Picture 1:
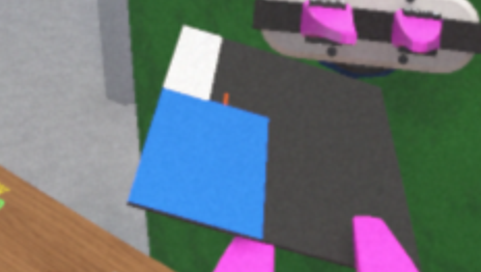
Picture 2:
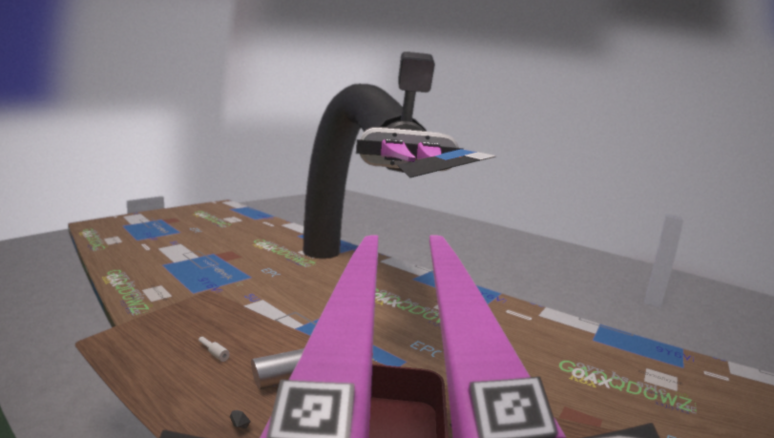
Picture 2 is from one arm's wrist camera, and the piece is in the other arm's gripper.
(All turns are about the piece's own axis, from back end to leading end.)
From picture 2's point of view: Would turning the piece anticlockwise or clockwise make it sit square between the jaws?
Clockwise

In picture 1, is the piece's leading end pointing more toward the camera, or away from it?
Away
